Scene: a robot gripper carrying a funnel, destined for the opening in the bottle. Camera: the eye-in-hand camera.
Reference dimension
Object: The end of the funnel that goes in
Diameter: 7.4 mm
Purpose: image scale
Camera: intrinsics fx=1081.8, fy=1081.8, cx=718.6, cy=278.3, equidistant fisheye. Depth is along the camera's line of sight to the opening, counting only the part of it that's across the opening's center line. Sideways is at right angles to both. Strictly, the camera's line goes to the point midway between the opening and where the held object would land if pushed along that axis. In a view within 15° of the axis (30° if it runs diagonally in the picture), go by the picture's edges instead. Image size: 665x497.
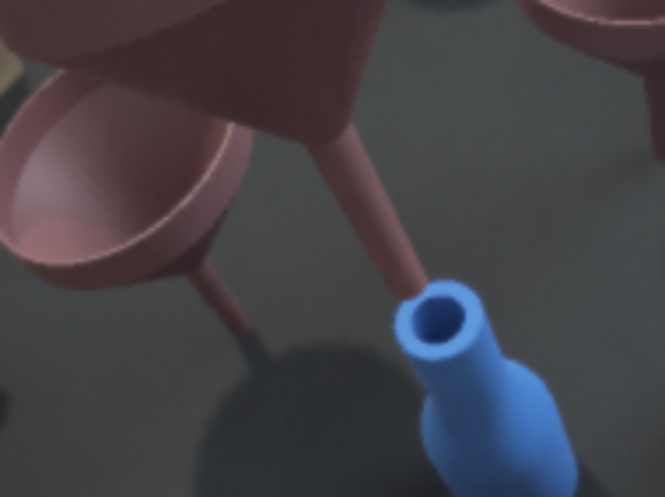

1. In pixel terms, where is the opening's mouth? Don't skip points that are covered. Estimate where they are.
(437,319)
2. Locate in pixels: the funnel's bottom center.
(410,287)
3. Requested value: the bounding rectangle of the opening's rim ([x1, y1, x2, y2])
[410, 294, 465, 344]
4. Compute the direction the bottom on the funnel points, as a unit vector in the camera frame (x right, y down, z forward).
[0.18, 0.67, 0.72]
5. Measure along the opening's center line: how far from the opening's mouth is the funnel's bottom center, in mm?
16 mm
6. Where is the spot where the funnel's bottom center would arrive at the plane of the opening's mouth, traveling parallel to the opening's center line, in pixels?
(435,337)
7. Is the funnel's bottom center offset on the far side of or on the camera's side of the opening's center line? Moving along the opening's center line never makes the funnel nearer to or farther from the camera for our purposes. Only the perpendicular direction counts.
camera's side
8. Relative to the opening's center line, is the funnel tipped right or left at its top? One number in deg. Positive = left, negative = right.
+2
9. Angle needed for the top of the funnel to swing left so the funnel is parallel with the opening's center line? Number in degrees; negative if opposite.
-2
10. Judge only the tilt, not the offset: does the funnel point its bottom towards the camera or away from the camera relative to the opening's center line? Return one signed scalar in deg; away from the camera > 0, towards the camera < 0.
-15
